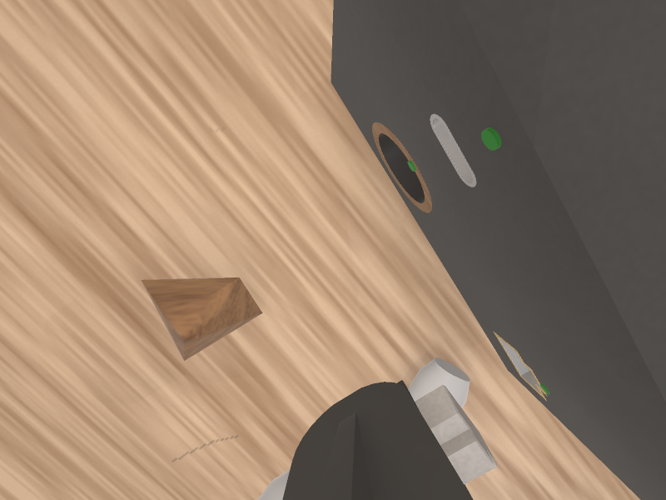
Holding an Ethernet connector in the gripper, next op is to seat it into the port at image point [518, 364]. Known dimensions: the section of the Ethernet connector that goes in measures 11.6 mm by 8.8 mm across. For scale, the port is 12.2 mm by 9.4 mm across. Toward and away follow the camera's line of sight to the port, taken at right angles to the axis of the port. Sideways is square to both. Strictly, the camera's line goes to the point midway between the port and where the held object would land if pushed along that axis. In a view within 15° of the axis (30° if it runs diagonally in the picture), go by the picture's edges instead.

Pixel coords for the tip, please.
(470, 423)
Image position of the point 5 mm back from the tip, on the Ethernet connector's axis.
(443, 438)
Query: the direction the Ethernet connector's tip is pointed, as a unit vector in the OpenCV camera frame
[0.81, -0.57, -0.14]
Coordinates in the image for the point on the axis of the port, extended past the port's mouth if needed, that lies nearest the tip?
(457, 400)
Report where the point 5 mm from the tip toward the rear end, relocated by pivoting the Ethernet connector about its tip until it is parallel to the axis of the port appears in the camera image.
(443, 438)
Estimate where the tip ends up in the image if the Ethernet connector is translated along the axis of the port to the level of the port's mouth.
(557, 372)
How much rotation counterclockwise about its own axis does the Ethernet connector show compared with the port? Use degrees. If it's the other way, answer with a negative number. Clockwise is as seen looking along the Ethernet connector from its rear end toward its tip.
0
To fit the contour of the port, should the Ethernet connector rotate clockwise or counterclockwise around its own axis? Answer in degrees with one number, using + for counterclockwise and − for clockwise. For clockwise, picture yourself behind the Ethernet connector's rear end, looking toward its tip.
0
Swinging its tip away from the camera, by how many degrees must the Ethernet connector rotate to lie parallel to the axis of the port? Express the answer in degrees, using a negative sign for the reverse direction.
4
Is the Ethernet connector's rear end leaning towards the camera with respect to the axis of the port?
no
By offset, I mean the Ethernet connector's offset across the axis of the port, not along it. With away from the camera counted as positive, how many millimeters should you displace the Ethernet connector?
21.4 mm
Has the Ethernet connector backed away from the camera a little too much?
No
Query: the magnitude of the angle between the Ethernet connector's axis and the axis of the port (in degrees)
4°
